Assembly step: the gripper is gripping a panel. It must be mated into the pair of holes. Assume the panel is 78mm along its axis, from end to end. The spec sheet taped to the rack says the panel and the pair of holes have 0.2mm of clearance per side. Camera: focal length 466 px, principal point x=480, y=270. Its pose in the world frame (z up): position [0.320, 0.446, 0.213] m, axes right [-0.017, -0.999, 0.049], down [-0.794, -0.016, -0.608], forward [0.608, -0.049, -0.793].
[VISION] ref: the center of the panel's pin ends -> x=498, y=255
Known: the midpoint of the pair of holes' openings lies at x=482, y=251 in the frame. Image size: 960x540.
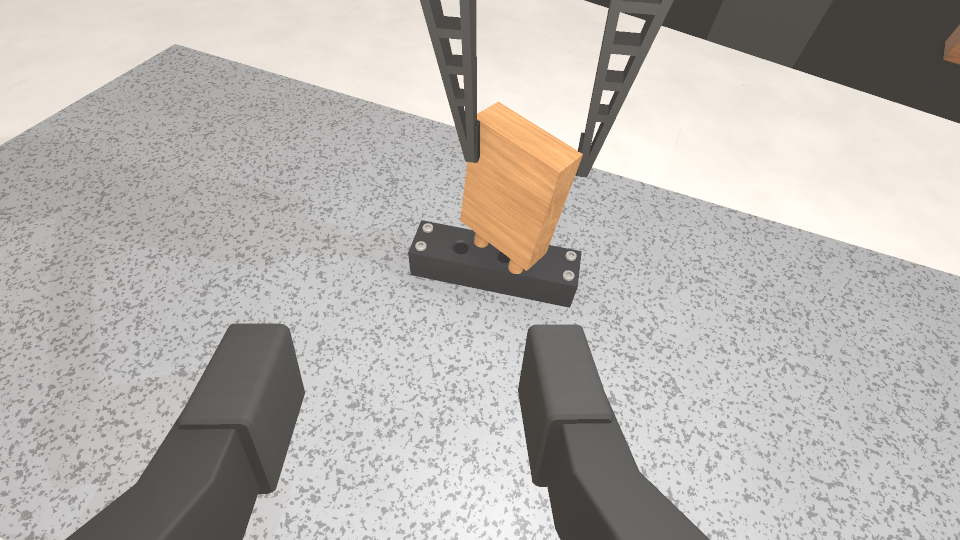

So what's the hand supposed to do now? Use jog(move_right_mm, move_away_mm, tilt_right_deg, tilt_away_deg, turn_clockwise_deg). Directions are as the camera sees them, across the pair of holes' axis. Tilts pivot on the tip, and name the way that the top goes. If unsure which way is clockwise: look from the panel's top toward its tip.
jog(-8.2, 2.7, -4, 1, -29)
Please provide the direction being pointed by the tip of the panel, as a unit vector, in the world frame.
[0.02, 0.07, -1.00]
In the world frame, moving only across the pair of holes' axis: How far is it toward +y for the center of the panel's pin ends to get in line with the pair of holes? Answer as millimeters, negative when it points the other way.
+7.9
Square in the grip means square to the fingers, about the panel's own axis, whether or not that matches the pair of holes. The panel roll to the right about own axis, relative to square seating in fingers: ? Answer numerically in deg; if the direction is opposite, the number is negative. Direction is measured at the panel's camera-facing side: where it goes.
-29
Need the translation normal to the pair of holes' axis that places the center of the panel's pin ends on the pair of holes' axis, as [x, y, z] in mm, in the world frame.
[3.6, 7.9, 0.0]
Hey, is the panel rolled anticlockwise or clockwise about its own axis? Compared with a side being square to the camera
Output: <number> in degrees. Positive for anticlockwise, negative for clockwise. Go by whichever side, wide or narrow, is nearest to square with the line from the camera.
-30
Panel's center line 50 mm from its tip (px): x=514, y=186
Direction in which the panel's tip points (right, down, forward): [-0.12, 0.59, 0.80]
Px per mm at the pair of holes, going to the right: 1.9
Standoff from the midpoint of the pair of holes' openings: 1.3 mm
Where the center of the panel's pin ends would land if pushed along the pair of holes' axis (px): x=497, y=257
